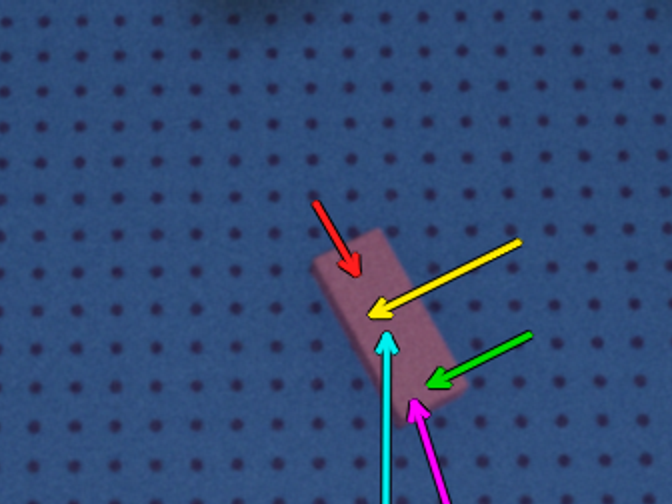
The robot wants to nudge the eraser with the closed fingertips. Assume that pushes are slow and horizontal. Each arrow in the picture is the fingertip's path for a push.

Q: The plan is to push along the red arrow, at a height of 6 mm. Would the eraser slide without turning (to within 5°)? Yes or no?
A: Yes
